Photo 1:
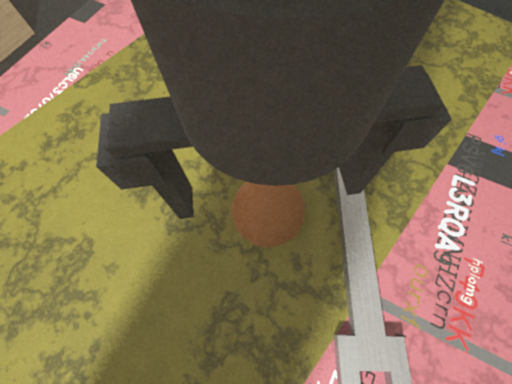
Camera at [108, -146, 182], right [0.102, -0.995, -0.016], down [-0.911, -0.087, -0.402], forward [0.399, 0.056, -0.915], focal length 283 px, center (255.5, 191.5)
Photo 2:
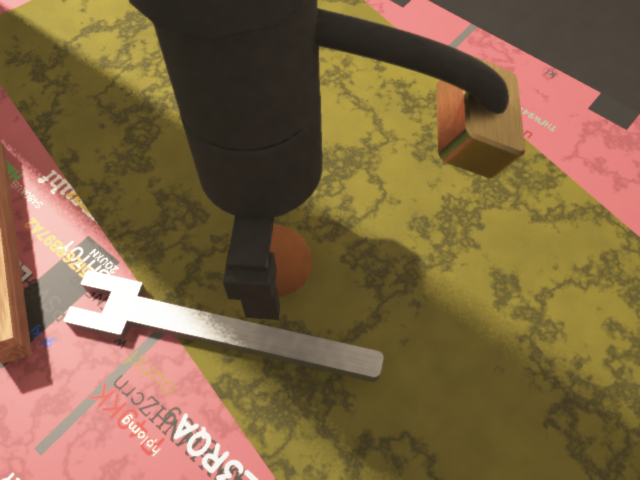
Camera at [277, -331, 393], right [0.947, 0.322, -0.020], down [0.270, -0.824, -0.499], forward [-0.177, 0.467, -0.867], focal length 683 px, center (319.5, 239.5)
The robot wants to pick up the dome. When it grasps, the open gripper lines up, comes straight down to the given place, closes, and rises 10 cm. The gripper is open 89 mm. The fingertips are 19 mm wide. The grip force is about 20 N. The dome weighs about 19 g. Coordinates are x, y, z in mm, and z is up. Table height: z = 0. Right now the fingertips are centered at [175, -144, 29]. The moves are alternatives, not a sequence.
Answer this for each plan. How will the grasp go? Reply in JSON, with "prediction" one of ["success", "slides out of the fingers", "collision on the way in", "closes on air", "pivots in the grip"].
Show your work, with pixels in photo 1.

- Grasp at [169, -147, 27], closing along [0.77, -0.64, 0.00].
Open fingertips: [216, 257] and [322, 158]
Their height above the table: 27 mm
Way in: clear.
Between the pads: nothing. They close 2 mm short of it.
Answer: {"prediction": "closes on air"}

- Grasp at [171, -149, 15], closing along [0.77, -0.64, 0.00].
Open fingertips: [222, 257] and [321, 164]
Their height above the table: 15 mm
Way in: clear.
The fingers overlap it by 10 mm from their tips.
They meet a corner or a slope.
That's too steep for friction to hold.
Answer: {"prediction": "slides out of the fingers"}
